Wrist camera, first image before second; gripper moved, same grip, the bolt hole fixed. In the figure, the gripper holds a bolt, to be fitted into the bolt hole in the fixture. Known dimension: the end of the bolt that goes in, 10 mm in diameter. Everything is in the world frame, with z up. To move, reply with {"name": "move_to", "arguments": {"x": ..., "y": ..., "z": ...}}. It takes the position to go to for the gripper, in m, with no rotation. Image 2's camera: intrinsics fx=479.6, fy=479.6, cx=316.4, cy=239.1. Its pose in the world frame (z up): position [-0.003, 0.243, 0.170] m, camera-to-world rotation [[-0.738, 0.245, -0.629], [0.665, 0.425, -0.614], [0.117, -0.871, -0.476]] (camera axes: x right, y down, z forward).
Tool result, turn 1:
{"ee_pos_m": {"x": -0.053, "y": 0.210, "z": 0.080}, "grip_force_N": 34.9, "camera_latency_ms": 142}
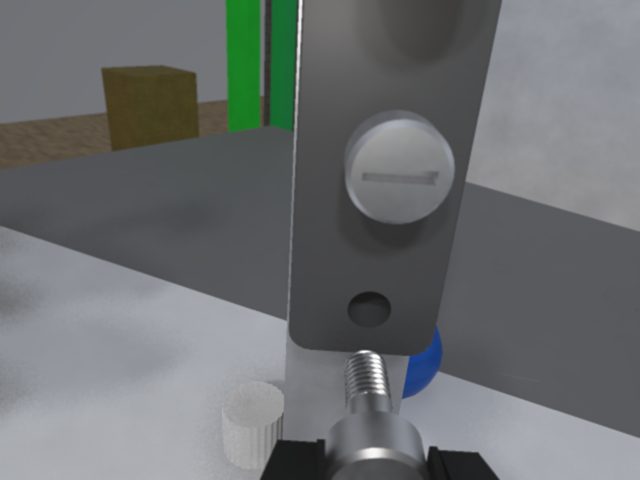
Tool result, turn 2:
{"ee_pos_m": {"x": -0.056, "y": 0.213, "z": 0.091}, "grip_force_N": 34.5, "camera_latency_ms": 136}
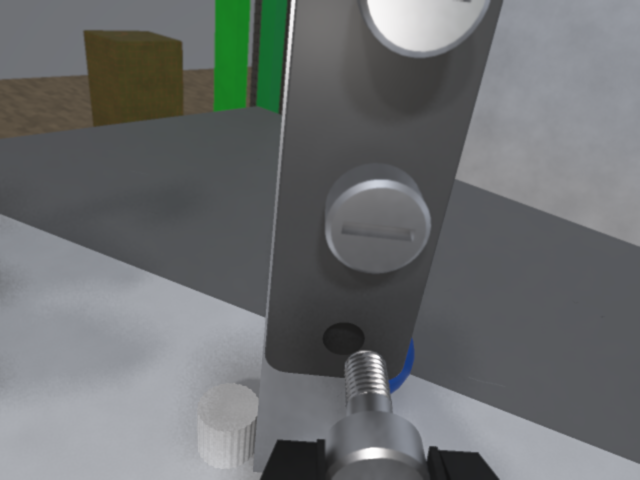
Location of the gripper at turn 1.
{"x": -0.053, "y": 0.210, "z": 0.080}
